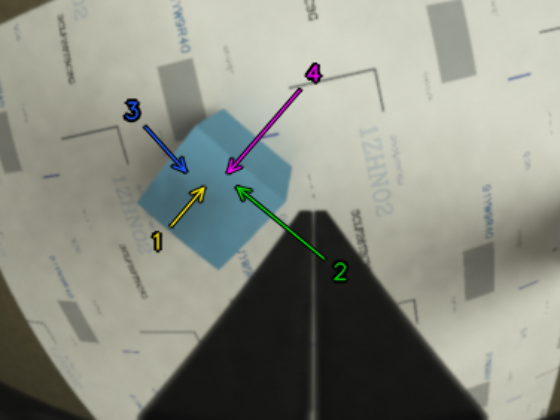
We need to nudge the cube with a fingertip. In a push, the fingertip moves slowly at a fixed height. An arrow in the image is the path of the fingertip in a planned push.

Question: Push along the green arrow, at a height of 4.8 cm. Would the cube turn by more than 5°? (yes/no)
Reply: yes
